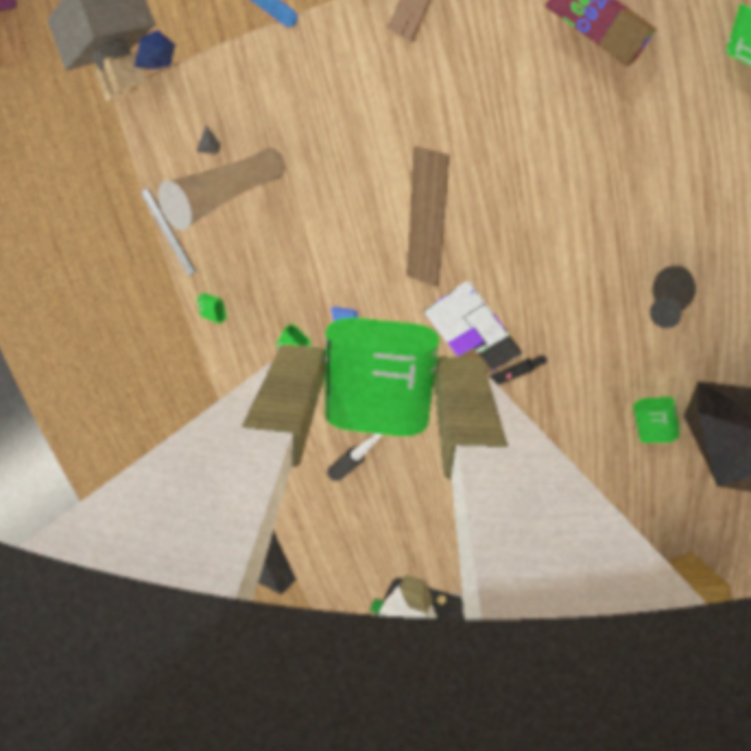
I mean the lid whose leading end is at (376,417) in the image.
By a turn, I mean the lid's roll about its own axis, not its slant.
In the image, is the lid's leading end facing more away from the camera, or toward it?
Away
